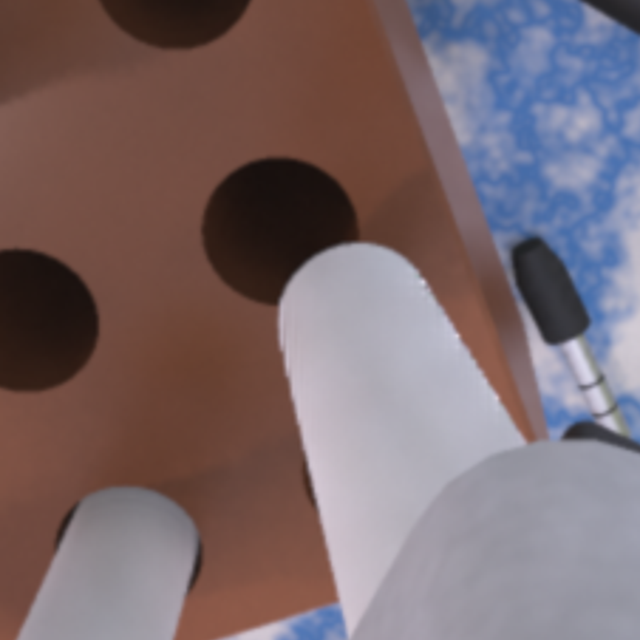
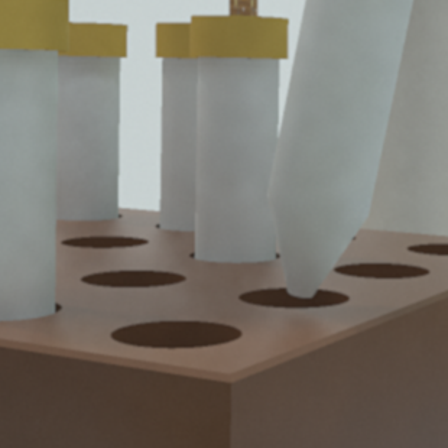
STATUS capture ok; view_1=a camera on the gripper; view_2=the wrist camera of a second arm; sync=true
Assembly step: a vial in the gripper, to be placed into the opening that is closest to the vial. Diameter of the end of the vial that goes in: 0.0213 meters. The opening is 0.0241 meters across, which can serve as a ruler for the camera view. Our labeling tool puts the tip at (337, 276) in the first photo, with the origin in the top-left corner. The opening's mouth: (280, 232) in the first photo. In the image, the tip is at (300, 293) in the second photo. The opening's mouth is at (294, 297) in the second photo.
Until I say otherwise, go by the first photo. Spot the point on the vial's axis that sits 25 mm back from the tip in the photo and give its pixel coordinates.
(362, 334)
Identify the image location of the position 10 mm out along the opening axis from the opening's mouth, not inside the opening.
(273, 256)
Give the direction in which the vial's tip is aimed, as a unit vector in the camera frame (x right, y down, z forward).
[-0.18, -0.15, 0.97]
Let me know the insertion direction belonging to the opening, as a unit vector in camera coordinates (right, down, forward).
[0.00, -0.23, 0.97]
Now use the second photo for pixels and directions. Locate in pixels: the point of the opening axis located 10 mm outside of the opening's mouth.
(295, 251)
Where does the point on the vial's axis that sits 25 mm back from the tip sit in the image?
(323, 177)
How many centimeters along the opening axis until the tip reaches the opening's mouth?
0.28 cm
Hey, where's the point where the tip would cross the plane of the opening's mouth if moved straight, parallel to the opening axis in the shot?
(299, 307)
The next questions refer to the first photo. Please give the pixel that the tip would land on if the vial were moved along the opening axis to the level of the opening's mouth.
(338, 269)
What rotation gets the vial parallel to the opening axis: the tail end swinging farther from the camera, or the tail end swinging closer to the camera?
Farther
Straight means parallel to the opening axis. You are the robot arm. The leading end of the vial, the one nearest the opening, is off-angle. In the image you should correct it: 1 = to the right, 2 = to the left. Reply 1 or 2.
1
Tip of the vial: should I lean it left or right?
Right.
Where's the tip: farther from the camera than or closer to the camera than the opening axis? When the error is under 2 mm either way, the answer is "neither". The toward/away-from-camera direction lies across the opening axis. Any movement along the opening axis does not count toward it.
Farther
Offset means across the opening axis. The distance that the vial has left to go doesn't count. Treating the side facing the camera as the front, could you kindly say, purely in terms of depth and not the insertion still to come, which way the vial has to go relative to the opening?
Toward the front
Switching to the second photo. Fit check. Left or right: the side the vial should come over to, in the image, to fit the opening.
Left
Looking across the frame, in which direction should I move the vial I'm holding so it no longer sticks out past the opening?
To the left.
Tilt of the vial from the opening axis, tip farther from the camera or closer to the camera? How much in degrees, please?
5° farther
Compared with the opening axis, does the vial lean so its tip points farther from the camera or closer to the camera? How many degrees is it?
5° farther
